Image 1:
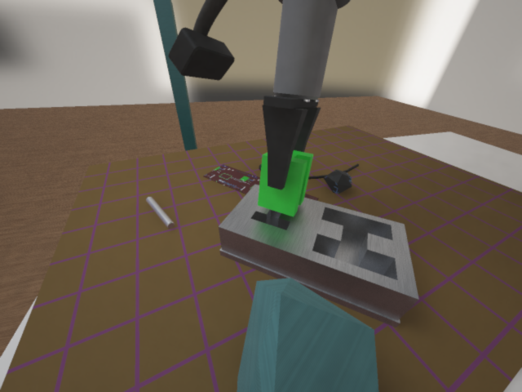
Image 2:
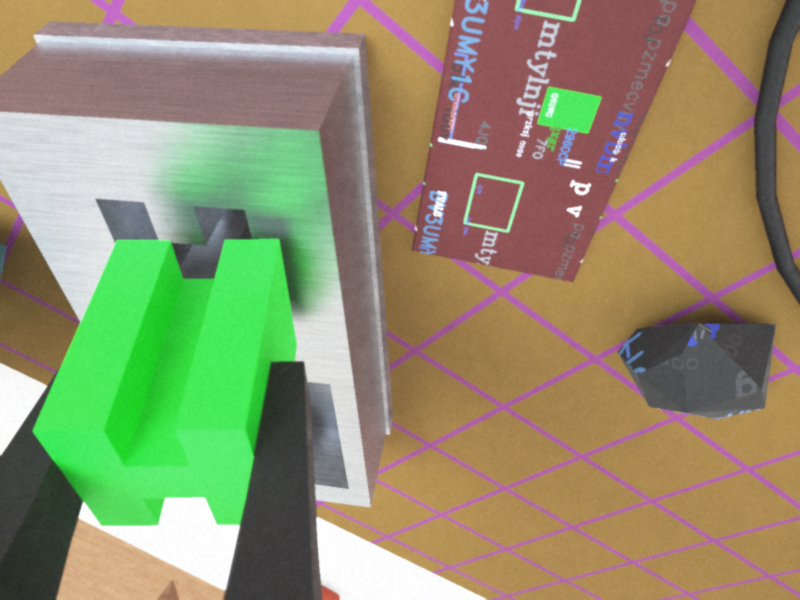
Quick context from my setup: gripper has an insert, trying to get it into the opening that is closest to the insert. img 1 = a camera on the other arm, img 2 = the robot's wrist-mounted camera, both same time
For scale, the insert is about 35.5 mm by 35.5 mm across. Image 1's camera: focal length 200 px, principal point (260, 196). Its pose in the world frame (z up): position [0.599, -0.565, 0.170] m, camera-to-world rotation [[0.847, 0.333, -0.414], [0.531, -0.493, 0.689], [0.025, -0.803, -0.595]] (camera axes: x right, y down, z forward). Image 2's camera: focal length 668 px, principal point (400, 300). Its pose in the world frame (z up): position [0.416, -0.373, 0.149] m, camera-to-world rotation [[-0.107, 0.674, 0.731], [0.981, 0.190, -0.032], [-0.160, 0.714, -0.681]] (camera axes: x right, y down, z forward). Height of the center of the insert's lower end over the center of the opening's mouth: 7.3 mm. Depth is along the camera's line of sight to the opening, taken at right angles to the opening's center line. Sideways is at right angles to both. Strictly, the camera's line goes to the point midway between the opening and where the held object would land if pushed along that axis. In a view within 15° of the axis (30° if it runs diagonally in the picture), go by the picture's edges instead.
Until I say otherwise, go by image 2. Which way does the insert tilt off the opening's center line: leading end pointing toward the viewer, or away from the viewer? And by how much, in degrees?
5 deg away

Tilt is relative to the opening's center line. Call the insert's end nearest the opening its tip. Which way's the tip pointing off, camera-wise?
Away from the camera.

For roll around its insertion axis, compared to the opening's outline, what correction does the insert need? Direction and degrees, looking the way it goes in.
Counterclockwise 2°

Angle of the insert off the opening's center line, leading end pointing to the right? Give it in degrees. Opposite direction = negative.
-8
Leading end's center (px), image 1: (281, 202)
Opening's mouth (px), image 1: (274, 212)
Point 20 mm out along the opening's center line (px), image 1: (276, 196)
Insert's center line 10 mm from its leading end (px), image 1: (282, 193)
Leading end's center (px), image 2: (214, 296)
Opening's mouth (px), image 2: (189, 262)
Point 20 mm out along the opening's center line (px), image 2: (155, 323)
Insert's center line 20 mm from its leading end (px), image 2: (197, 362)
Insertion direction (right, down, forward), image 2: [0.16, -0.71, 0.68]
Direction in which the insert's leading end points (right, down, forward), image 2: [-0.01, -0.72, 0.70]
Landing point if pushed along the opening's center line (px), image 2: (224, 275)
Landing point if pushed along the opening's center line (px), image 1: (280, 208)

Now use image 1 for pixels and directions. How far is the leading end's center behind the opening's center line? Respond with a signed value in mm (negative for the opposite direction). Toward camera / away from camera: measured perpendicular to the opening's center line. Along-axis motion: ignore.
+7.0

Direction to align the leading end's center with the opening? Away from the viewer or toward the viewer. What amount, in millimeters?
7.0 mm toward
